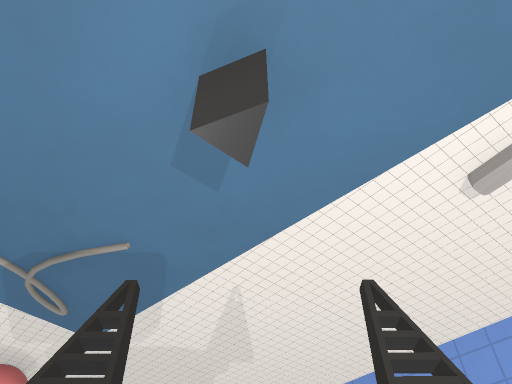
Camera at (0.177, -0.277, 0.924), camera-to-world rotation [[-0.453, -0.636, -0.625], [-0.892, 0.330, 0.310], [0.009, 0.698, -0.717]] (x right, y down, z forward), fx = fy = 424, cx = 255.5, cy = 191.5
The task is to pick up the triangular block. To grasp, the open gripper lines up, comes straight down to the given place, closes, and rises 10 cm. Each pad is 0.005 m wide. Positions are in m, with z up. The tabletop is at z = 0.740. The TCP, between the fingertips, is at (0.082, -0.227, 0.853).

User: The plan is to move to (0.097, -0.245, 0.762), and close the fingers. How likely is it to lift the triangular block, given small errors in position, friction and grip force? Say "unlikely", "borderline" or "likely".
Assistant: unlikely

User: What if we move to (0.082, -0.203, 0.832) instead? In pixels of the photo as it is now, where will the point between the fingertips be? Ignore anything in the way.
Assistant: (189, 250)

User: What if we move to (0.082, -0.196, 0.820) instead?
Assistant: (176, 231)

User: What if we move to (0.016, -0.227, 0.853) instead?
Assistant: (327, 368)
